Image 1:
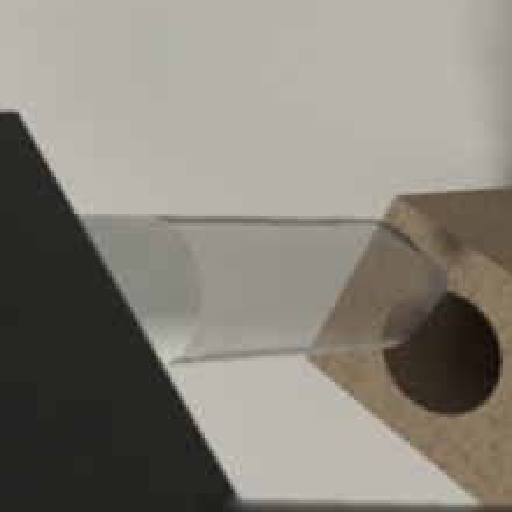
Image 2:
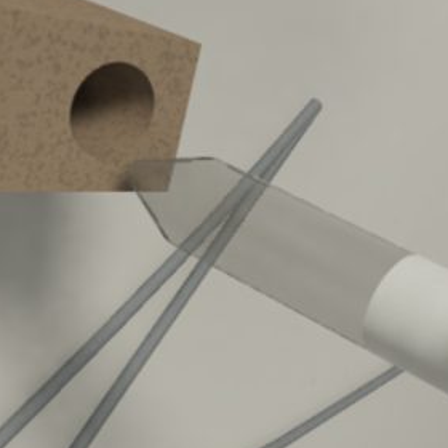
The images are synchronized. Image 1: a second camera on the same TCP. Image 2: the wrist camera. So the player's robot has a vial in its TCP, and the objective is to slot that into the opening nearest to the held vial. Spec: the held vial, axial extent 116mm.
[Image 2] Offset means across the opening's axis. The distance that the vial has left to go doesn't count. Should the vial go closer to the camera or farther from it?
Closer

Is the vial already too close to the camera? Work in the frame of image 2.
No

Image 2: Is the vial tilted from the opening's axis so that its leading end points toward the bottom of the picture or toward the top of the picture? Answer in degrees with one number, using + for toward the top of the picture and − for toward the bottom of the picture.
1

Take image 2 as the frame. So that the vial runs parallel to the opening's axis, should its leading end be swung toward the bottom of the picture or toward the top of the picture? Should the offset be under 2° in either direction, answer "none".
none

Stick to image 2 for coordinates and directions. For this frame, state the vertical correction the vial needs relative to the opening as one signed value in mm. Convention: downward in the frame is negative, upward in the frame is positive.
+8 mm

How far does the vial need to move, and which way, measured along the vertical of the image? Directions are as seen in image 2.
8 mm toward the top

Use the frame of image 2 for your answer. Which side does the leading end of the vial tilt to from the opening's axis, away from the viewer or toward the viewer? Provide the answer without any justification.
Toward

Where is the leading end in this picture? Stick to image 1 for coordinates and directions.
(434, 281)

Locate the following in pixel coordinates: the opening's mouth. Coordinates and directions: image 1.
(439, 351)

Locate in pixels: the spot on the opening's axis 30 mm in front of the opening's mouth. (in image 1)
(310, 378)

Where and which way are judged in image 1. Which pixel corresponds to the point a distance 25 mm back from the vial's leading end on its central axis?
(321, 284)

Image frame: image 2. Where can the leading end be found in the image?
(135, 170)

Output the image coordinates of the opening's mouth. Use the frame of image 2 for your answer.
(113, 110)

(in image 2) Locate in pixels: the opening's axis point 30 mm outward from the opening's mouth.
(237, 166)

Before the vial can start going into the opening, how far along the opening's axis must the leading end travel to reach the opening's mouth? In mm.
4 mm

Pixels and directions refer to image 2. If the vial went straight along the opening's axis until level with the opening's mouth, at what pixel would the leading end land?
(120, 163)

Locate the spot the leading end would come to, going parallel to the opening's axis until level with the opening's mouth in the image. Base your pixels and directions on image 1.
(450, 278)

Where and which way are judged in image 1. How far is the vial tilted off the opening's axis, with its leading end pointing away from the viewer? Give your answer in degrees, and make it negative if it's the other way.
-1
